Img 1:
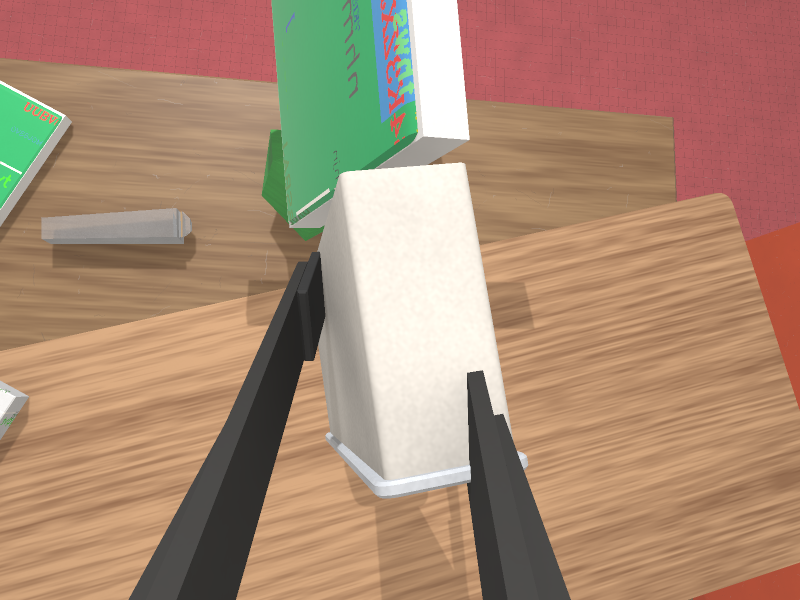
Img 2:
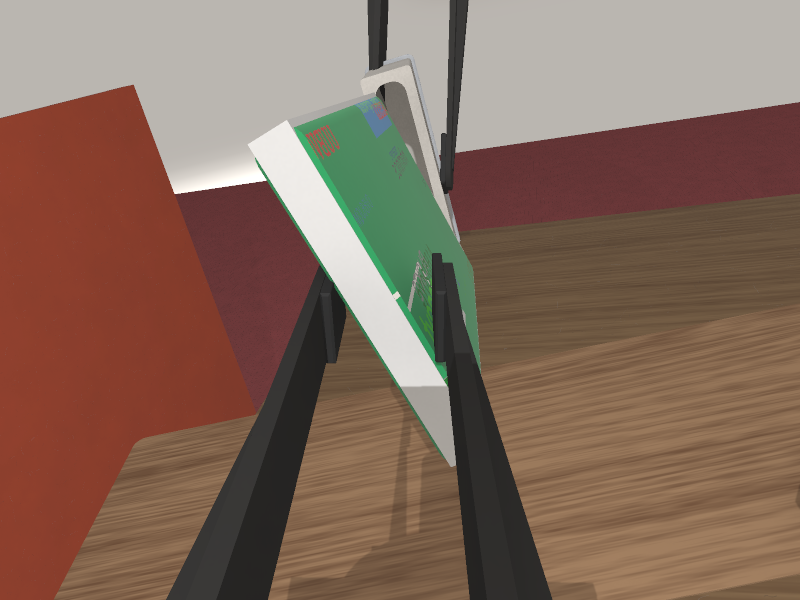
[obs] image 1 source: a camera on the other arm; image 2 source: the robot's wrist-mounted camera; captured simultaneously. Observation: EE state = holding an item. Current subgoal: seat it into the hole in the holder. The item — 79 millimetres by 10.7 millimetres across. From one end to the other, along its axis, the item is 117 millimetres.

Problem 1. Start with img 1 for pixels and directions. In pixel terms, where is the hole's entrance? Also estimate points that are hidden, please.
[363, 239]
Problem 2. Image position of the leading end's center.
[355, 195]
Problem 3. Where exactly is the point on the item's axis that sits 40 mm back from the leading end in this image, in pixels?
[341, 20]
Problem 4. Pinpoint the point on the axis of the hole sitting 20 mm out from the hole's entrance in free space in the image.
[350, 152]
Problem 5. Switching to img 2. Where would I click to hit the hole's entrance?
[416, 185]
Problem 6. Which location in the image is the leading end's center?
[416, 193]
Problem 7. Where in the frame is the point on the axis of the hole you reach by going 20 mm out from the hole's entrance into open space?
[416, 200]
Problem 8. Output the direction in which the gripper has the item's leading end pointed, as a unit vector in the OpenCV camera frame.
[0.09, -0.37, 0.92]
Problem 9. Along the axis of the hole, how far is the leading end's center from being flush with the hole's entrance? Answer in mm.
10 mm
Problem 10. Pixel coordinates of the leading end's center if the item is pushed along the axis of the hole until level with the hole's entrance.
[416, 187]
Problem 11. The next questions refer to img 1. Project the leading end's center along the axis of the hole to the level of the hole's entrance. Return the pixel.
[362, 240]
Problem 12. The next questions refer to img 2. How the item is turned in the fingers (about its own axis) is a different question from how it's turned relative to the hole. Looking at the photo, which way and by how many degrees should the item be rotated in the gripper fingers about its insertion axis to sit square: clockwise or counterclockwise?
clockwise, 28°
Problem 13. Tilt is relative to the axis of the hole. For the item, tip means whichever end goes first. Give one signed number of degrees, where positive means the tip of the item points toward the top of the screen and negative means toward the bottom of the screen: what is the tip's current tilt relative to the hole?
-4
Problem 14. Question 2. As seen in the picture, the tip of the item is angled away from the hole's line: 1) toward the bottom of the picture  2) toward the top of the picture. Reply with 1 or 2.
1
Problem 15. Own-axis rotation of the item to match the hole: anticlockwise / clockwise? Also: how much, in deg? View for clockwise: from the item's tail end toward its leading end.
Clockwise, 14°
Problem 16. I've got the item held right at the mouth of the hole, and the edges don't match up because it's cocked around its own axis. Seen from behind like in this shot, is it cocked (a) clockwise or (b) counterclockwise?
b
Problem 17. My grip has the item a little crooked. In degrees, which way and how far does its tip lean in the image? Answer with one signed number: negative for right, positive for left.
-4°
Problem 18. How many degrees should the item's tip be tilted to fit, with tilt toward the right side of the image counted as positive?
-4°
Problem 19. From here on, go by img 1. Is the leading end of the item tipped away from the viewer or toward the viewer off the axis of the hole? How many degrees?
Away, 4°
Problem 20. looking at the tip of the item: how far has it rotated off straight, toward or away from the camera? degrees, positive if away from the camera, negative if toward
+4°
